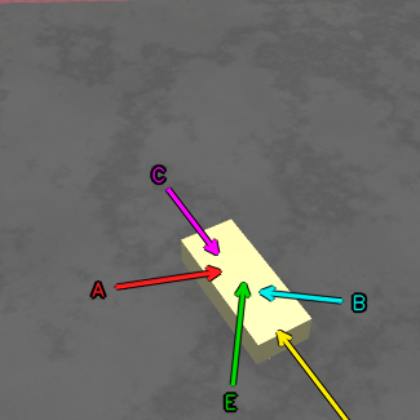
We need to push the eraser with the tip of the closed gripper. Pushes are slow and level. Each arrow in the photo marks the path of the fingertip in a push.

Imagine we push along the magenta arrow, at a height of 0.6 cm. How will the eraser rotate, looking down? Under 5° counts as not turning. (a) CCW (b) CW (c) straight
c

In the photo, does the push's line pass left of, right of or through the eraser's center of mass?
Through it

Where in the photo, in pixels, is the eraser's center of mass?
(243, 288)

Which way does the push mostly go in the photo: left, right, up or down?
down
